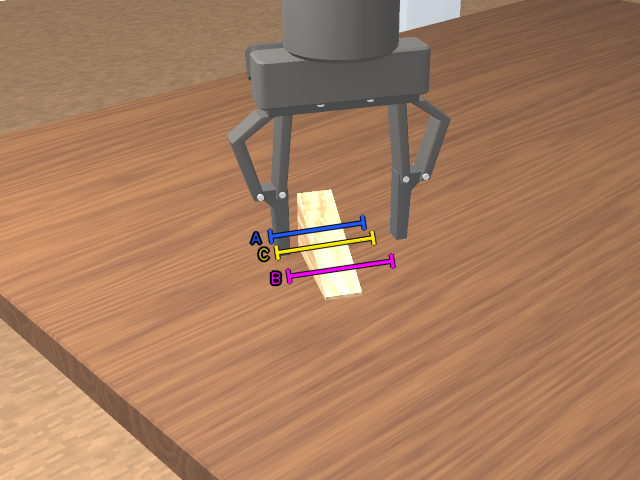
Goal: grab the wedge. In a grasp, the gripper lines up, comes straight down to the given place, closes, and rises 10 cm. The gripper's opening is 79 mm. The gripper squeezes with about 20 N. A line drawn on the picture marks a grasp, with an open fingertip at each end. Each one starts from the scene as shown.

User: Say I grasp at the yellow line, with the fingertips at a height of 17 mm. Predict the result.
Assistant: It's held firmly, and lifts cleanly.

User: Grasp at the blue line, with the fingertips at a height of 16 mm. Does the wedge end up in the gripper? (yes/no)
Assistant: yes
